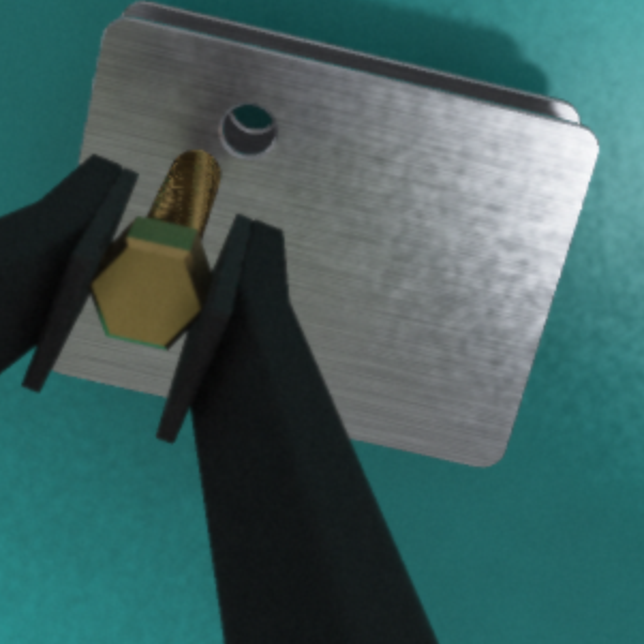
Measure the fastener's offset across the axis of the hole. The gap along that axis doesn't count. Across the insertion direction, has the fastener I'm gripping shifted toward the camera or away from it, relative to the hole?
It has shifted away from the camera.

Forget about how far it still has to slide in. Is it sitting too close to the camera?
No

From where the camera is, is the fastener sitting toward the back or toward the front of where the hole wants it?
back

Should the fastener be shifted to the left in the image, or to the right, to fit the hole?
It should be shifted to the right.

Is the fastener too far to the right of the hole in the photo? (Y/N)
N

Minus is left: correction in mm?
5 mm
